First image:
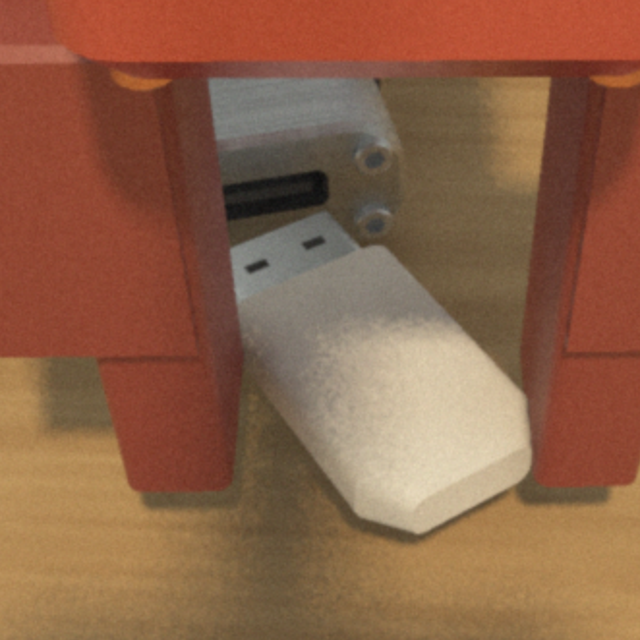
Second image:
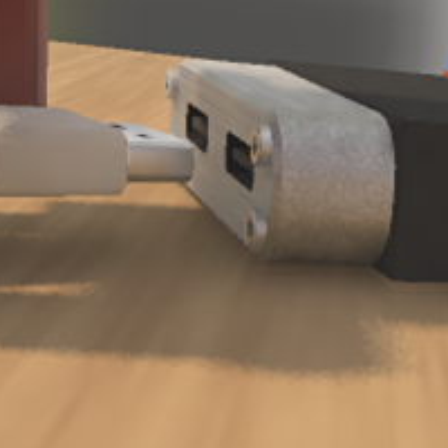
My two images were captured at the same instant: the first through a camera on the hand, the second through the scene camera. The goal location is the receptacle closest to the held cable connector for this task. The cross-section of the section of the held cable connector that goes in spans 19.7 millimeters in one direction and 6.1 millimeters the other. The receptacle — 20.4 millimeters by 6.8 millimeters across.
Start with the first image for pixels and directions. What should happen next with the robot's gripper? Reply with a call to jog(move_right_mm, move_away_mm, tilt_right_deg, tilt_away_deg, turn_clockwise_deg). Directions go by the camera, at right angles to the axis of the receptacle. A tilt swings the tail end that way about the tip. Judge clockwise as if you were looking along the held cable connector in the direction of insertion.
jog(0.8, 0.6, -18, -2, 0)
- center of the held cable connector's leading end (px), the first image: (268, 249)
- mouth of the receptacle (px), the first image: (260, 197)
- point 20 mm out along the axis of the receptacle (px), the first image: (286, 291)
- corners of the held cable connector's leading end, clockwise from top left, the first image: (201, 258), (328, 207), (330, 240), (206, 291)
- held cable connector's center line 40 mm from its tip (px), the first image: (427, 436)
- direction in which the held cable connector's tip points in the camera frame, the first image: [-0.54, -0.62, 0.57]
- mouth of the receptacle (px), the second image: (239, 160)
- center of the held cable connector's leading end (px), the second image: (162, 152)
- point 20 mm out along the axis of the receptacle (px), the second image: (105, 152)
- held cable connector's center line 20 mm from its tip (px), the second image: (32, 149)
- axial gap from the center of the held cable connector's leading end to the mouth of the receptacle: 12 mm
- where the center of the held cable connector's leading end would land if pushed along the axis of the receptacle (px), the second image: (238, 156)
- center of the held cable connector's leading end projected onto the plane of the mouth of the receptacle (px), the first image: (253, 196)
